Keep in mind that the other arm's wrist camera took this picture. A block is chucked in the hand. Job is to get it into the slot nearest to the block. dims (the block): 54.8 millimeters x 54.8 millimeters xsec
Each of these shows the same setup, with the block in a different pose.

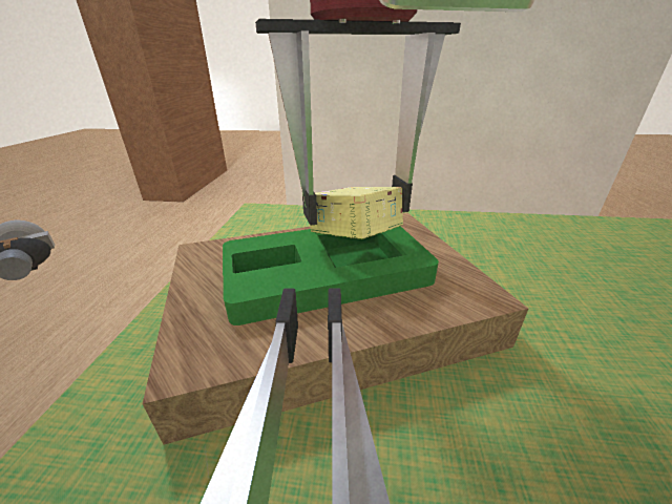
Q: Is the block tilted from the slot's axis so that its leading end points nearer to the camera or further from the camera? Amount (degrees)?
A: 14° nearer
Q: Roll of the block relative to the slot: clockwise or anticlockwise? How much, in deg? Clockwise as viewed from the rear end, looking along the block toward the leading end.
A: 30° anticlockwise
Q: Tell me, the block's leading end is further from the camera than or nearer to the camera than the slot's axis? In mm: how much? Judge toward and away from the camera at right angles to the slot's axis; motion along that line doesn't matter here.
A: 3.4 mm nearer
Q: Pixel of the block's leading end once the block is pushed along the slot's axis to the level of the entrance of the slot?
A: [356, 245]
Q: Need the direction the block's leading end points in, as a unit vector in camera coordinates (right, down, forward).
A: [0.07, 0.96, 0.28]

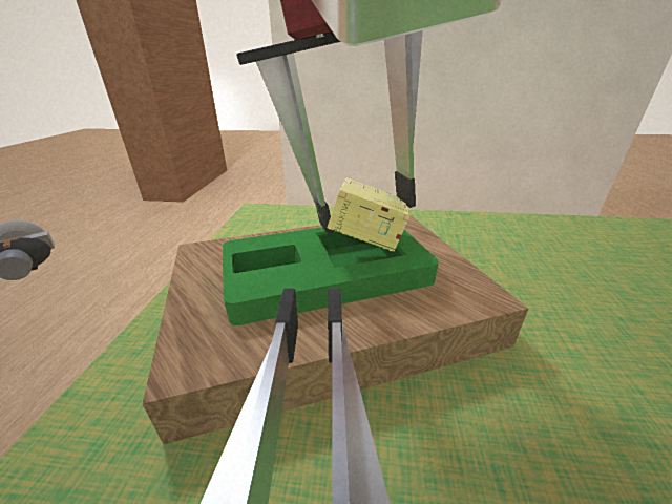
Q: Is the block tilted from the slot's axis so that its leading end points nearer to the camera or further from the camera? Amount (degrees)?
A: 8° nearer
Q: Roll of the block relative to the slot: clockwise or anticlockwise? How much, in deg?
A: 25° clockwise
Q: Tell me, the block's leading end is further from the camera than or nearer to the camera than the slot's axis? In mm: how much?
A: 0.3 mm nearer
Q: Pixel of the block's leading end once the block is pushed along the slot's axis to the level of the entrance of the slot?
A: [361, 243]
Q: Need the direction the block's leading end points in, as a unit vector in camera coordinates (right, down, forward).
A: [-0.31, 0.86, 0.40]

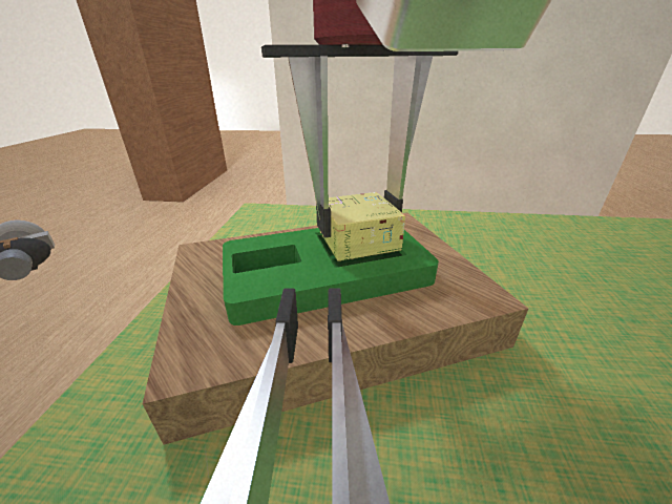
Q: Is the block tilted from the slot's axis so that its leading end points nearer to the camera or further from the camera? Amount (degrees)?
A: 0°
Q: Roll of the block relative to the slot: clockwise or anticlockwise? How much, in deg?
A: 0°
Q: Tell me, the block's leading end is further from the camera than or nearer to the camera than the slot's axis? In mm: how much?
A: 0.0 mm
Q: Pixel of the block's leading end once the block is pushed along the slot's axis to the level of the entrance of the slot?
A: [358, 243]
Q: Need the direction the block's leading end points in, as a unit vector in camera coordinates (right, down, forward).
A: [0.01, 0.86, 0.51]

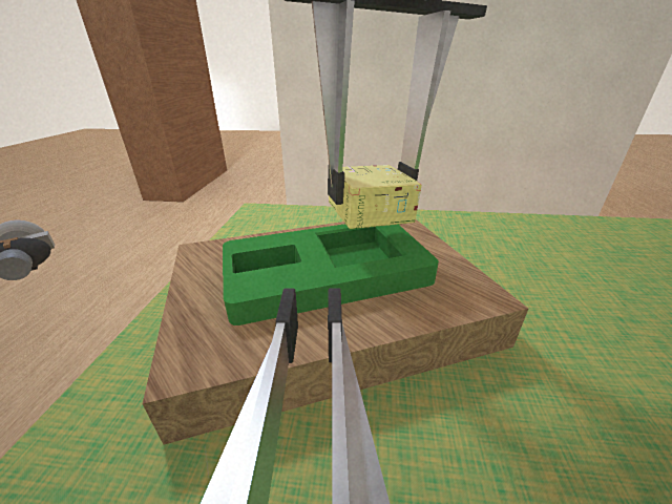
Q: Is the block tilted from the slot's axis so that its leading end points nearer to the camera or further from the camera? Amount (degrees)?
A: 1° nearer
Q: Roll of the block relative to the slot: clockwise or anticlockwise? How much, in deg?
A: 0°
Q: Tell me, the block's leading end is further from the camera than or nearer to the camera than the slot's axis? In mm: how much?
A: 3.7 mm further
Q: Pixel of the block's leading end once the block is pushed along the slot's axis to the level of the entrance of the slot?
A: [367, 241]
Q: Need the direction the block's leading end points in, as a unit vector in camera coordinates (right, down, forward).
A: [-0.04, 0.87, 0.50]

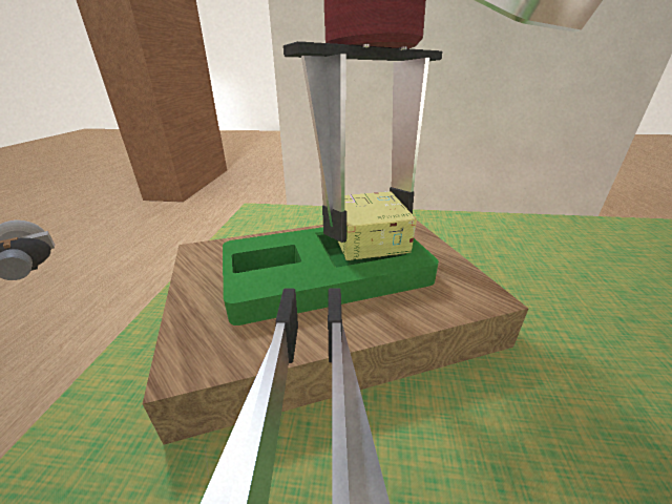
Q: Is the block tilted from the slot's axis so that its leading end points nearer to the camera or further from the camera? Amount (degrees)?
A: 3° further
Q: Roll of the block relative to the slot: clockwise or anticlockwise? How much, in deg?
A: 5° clockwise
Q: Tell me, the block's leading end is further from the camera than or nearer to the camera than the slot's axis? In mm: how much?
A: 3.8 mm further
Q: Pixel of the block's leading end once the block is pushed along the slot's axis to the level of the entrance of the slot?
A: [368, 241]
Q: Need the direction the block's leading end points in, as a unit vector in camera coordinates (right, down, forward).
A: [0.00, 0.83, 0.56]

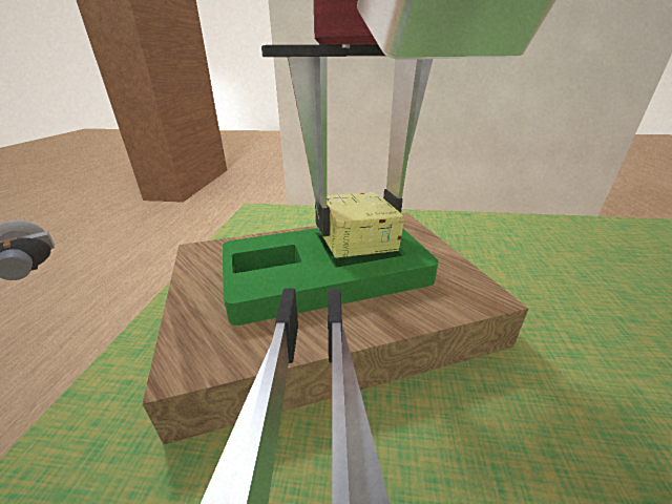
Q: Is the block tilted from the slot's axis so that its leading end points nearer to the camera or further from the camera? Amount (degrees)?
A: 1° nearer
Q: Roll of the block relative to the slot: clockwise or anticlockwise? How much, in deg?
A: 0°
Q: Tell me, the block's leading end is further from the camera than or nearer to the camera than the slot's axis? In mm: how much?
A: 1.8 mm further
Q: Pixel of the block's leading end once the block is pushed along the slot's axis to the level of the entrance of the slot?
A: [355, 242]
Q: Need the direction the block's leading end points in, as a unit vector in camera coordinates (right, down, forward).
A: [-0.05, 0.86, 0.50]

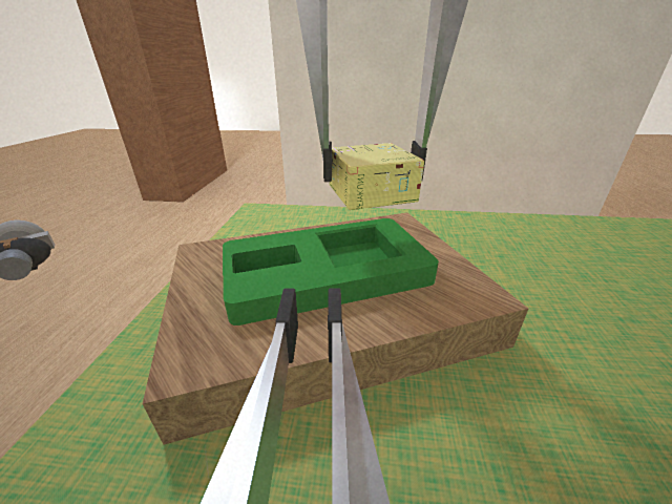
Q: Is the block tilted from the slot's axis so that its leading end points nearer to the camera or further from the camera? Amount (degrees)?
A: 1° further
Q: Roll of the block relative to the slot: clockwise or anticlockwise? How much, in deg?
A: 1° clockwise
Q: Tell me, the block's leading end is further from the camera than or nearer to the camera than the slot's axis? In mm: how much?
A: 1.9 mm further
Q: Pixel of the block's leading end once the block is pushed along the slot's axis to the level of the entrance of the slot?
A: [368, 242]
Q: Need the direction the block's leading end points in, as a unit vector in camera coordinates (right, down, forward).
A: [0.01, 0.85, 0.53]

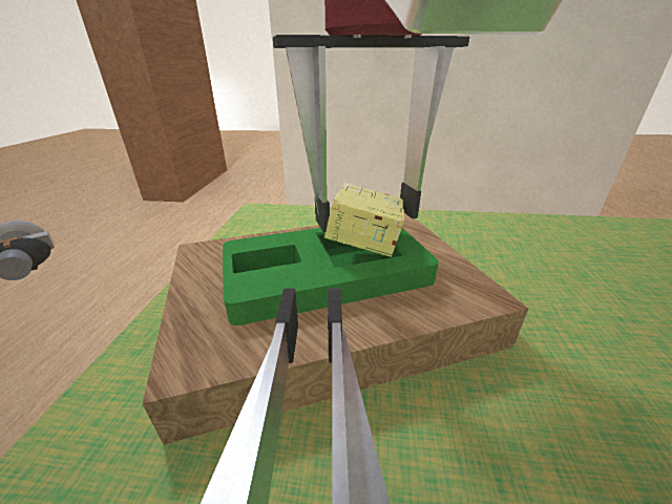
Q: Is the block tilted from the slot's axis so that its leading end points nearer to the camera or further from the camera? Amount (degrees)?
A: 2° nearer
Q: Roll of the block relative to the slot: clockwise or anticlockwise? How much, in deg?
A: 28° clockwise
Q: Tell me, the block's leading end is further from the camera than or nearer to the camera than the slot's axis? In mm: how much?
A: 2.4 mm further
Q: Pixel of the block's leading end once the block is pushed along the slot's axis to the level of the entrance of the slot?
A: [360, 241]
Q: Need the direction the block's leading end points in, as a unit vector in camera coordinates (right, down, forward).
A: [-0.22, 0.85, 0.49]
